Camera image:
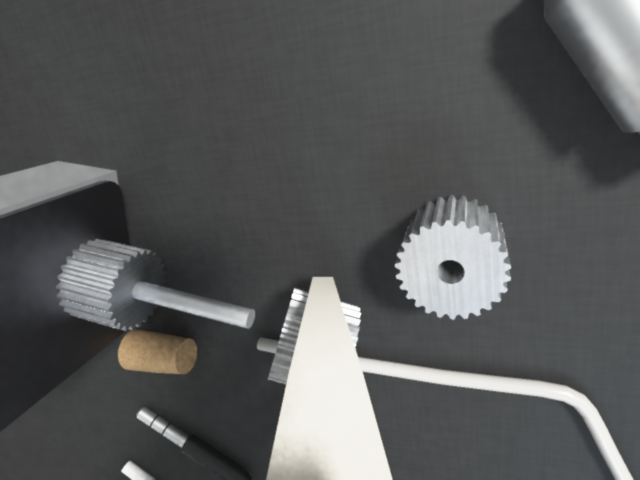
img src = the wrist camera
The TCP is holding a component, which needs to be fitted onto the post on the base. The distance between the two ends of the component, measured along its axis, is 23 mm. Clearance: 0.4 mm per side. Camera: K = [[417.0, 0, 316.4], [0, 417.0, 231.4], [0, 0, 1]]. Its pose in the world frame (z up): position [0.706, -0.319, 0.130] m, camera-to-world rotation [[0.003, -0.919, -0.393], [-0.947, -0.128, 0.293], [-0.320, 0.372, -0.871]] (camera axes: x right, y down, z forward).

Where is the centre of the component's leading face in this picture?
(281, 332)
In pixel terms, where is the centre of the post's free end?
(250, 318)
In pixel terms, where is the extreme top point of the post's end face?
(253, 309)
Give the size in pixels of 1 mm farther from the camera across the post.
1.1
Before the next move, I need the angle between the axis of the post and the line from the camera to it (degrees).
68.1°
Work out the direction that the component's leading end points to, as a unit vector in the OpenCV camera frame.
[-0.96, -0.28, -0.01]
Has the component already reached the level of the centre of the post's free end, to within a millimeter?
No
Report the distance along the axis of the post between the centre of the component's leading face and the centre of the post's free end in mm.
12 mm
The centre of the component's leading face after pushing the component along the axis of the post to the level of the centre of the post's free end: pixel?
(248, 323)
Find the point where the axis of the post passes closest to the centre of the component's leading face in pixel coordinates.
(283, 327)
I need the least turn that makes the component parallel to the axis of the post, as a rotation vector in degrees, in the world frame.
[-12, 1, 12]
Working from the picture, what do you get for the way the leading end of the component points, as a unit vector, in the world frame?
[0.26, 0.94, 0.21]
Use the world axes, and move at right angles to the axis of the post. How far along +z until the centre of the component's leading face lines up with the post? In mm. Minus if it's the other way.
-2
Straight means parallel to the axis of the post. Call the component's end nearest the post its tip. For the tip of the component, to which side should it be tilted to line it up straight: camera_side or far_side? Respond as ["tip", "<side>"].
["tip", "far_side"]
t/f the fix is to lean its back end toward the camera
true
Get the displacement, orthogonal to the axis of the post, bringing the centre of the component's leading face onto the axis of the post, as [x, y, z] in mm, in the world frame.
[1.0, -0.1, -1.6]
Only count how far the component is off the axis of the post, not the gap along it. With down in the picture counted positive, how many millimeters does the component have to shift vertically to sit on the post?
-2 mm
